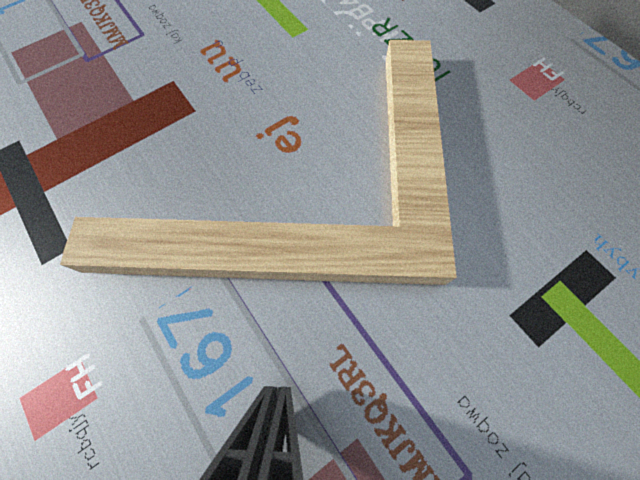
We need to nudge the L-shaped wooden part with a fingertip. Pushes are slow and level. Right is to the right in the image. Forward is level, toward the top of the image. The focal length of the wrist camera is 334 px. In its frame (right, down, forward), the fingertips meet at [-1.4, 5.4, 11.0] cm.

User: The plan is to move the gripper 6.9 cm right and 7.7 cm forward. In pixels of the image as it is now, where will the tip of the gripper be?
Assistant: [453, 195]

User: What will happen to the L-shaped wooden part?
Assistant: It slides, and turns counterclockwise by about 20° (seen from above).

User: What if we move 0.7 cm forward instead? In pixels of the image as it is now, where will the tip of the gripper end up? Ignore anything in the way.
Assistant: [278, 383]

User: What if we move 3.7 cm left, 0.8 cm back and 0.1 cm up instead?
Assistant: [161, 432]

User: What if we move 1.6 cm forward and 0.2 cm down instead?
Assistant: [280, 353]
